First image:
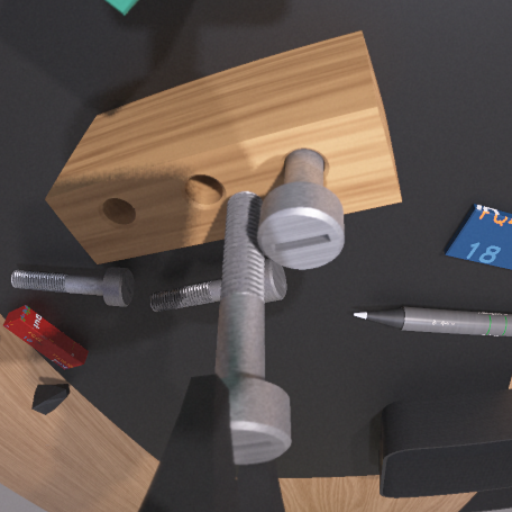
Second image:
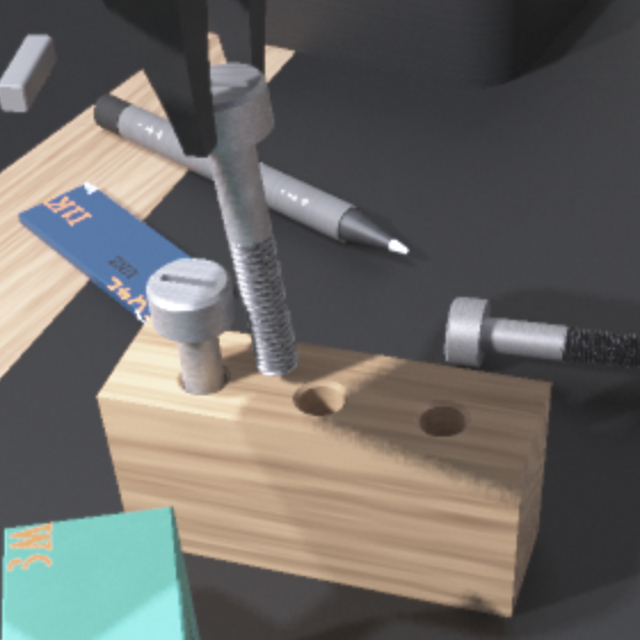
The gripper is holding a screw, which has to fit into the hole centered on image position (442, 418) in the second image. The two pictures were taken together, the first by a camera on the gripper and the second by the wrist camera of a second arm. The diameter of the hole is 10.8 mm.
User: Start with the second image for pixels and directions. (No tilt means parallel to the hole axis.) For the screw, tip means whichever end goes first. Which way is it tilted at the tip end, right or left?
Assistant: right

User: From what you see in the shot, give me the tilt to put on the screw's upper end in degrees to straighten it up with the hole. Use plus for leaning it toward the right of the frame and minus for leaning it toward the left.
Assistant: 5°

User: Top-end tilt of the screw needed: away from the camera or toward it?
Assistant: The top end needs tilting 2° toward the camera.

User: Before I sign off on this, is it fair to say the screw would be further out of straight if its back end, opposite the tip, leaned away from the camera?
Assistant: Yes

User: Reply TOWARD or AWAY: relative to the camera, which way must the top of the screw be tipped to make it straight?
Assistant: TOWARD

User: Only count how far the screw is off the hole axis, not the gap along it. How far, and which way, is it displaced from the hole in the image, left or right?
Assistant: 36.9 mm left

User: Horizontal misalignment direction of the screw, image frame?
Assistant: left

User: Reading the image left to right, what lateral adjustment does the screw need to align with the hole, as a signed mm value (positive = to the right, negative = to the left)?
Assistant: +36.9 mm

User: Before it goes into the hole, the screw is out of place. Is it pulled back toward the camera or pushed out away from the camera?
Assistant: Pushed out

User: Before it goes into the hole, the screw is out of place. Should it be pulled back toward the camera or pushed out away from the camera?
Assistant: Pulled back

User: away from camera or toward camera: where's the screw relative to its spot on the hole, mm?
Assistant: away from camera, 17.1 mm
